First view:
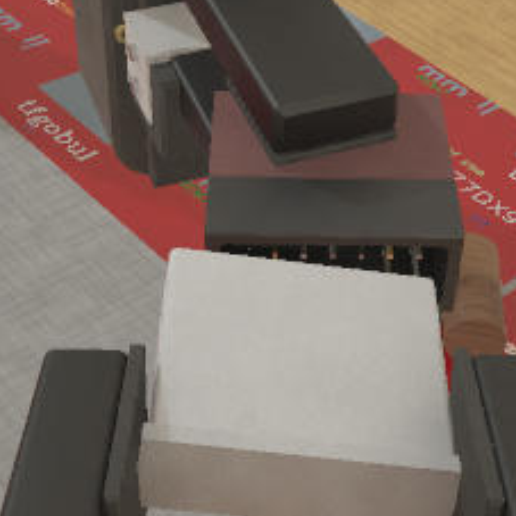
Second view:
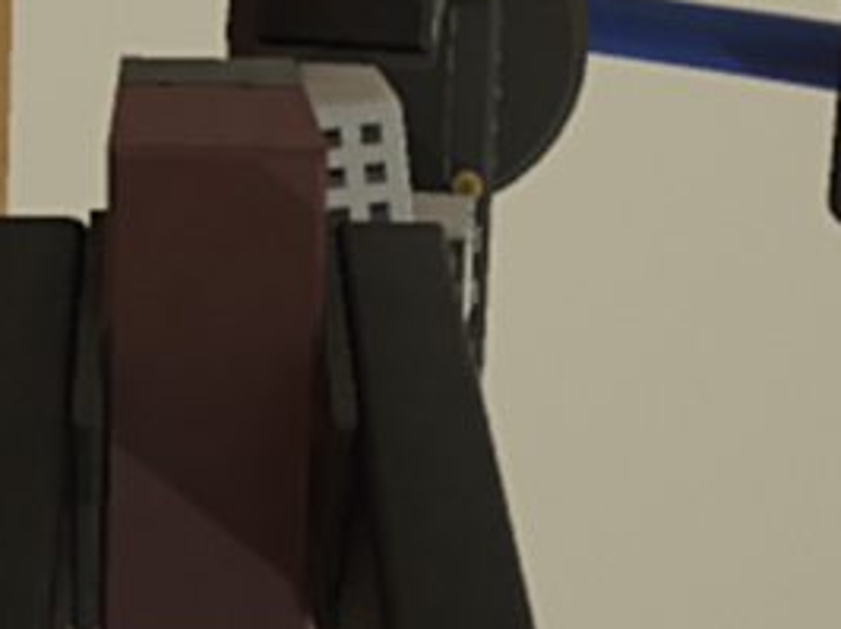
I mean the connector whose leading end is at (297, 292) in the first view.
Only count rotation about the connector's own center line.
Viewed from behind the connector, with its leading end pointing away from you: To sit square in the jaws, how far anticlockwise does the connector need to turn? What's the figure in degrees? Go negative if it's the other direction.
8.1

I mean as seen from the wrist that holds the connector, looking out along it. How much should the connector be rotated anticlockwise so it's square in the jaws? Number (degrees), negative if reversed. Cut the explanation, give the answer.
8.1

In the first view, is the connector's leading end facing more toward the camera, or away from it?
away

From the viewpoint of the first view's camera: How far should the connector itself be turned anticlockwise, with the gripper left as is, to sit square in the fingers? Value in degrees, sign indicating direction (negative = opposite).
8.1
